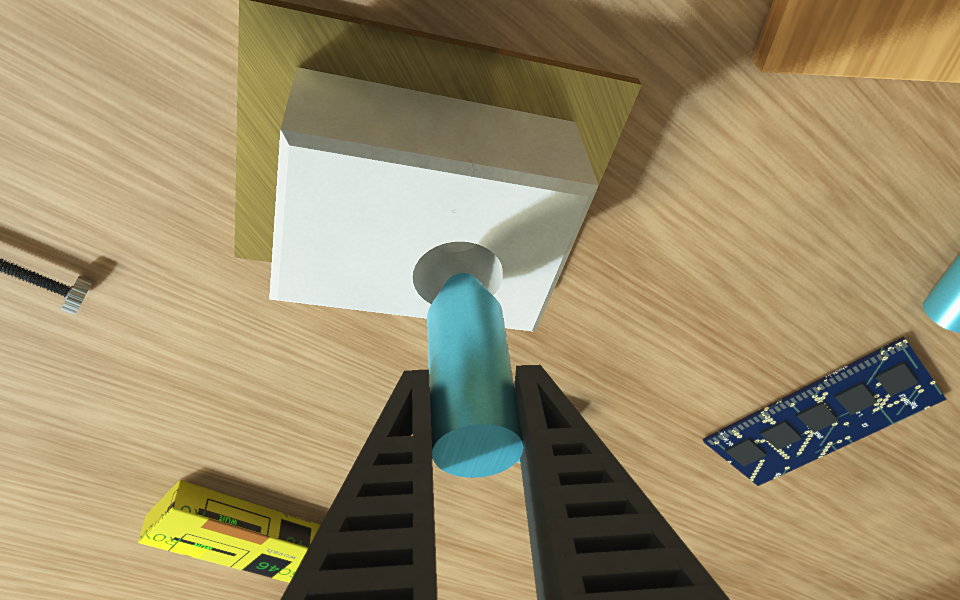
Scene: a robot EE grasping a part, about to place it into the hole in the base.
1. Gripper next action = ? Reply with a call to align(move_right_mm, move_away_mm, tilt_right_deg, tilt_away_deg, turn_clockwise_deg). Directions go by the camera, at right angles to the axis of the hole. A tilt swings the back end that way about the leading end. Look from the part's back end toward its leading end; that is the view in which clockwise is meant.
align(-0.7, -0.4, 0, 0, 0)
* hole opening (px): [458, 277]
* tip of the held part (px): [462, 286]
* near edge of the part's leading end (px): [460, 273]
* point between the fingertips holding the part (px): [472, 385]
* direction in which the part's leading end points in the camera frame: [-0.08, -0.68, 0.73]
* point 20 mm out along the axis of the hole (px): [464, 345]
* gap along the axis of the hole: 2.5 mm
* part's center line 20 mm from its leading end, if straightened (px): [468, 356]
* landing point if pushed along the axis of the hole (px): [461, 278]
